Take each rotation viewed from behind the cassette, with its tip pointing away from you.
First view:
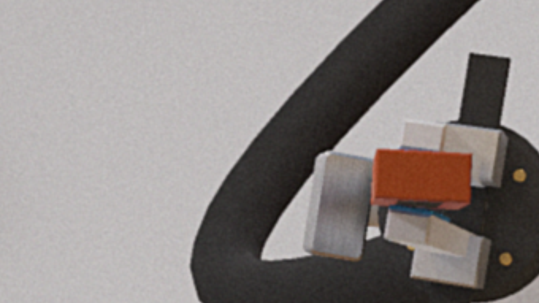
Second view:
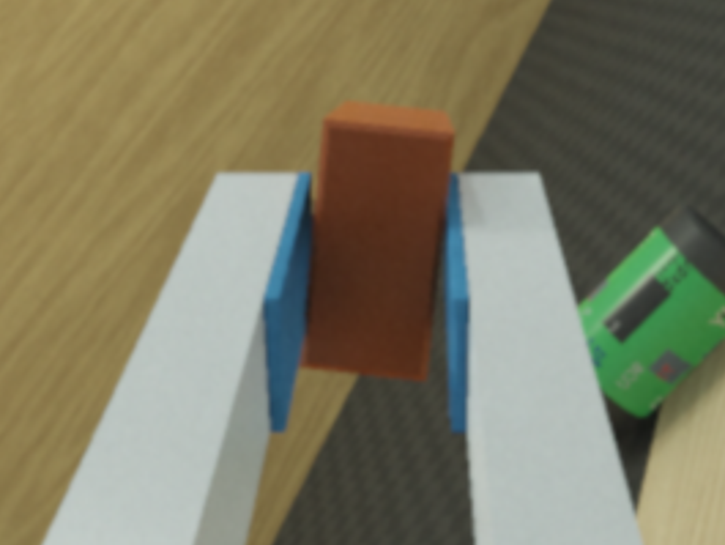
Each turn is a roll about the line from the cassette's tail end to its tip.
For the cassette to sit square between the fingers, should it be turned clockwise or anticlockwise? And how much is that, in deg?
Anticlockwise, 6°

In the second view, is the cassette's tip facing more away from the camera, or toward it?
Away
